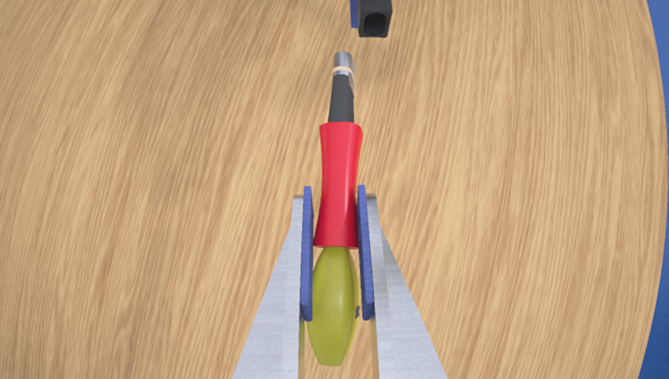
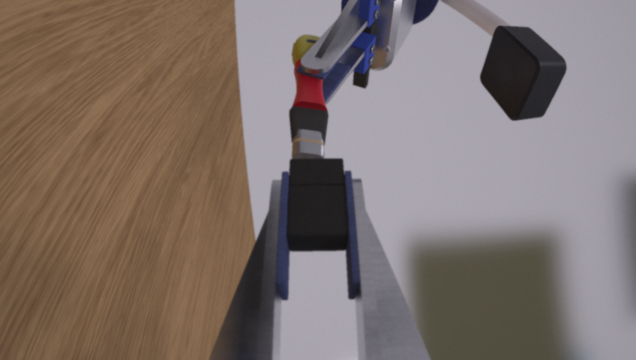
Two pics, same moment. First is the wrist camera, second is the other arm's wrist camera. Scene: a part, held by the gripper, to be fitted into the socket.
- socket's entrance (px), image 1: (374, 24)
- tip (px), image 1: (344, 60)
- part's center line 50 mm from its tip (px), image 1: (337, 227)
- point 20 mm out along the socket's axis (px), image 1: (378, 79)
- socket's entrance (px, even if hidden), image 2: (316, 168)
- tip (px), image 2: (308, 159)
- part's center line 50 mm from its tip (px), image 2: (309, 76)
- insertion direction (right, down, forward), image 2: [0.01, 0.79, -0.61]
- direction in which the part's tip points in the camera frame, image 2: [0.01, 0.76, -0.65]
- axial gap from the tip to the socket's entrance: 11.9 mm
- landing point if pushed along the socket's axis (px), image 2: (307, 188)
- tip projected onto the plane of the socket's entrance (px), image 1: (343, 29)
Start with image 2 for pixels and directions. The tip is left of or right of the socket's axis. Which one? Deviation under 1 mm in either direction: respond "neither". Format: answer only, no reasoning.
left
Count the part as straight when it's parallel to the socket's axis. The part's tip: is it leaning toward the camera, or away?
toward
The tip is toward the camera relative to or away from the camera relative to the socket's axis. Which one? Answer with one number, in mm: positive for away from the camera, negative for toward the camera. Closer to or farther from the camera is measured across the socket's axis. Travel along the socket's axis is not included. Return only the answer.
9.7
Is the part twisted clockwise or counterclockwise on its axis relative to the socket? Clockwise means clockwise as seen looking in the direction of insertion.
counterclockwise
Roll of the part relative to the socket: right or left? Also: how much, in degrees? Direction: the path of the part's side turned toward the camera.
right, 11 degrees
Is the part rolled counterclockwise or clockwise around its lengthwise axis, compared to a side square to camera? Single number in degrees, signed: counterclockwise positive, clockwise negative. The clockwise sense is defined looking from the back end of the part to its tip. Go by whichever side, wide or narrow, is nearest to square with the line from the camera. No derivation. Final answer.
9
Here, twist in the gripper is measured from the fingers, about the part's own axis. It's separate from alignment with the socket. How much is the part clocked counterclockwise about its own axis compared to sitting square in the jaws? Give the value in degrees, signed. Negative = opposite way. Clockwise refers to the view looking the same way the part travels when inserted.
11
